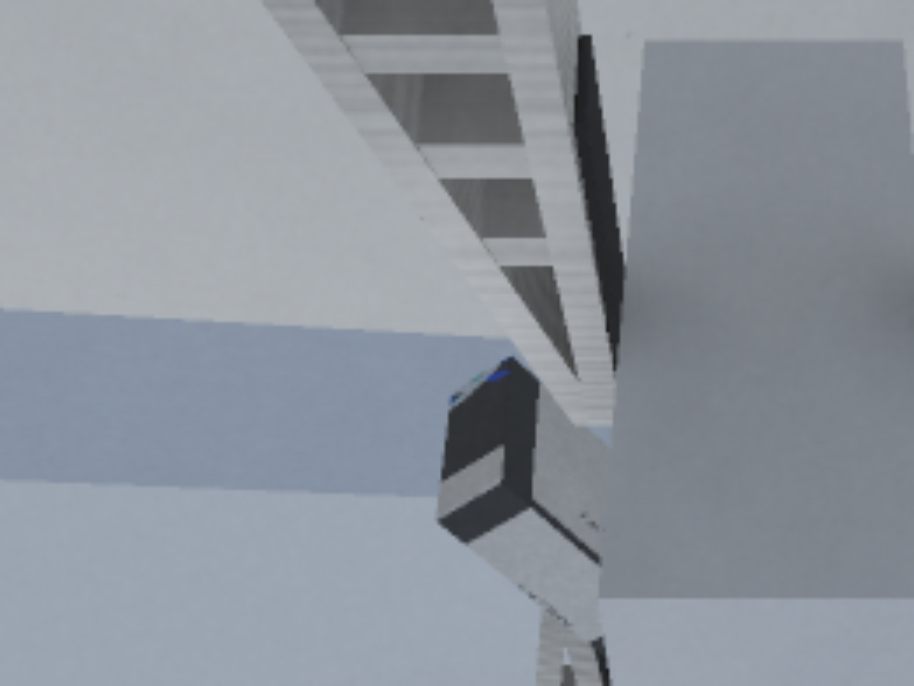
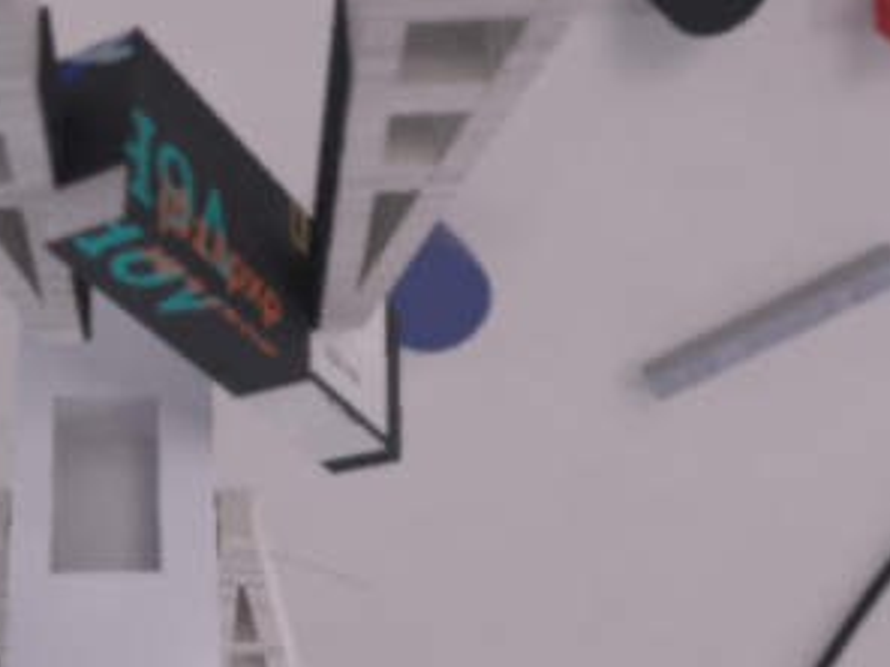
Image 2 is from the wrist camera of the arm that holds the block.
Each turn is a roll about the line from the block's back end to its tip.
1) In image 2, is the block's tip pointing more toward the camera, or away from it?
away
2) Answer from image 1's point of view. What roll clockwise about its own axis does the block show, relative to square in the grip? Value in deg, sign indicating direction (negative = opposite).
-4
